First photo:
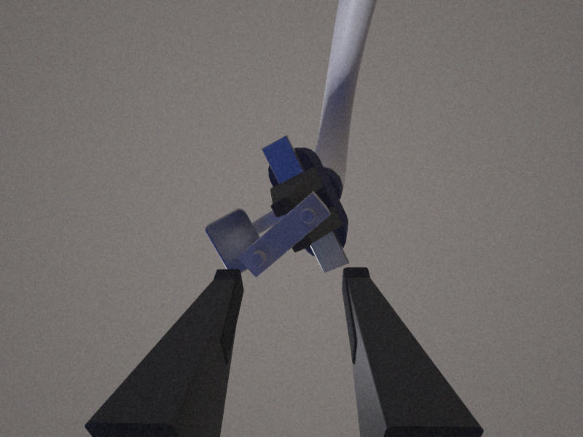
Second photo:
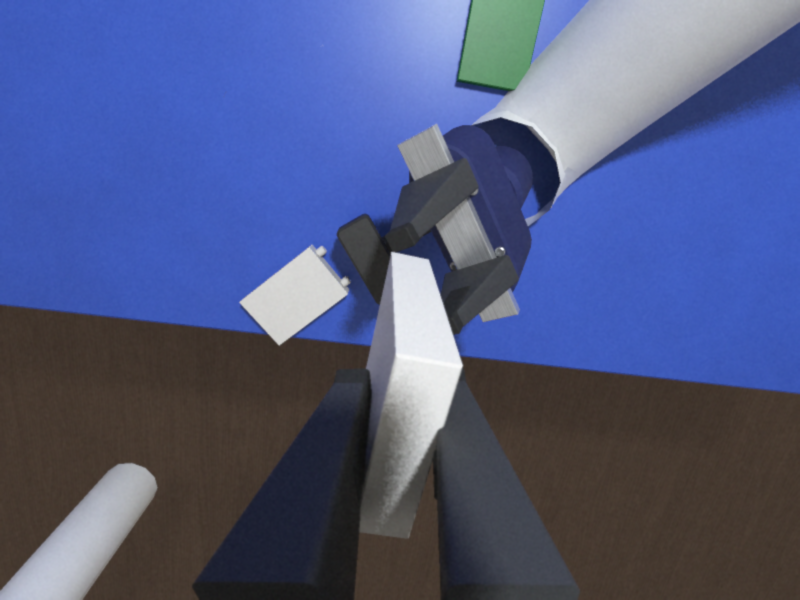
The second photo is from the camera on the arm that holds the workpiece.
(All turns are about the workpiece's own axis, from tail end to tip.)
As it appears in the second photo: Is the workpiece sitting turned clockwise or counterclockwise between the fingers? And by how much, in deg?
clockwise, 15°
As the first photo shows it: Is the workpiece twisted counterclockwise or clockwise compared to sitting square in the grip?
counterclockwise
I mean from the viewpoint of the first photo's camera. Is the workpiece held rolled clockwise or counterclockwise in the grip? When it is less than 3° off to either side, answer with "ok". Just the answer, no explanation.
counterclockwise
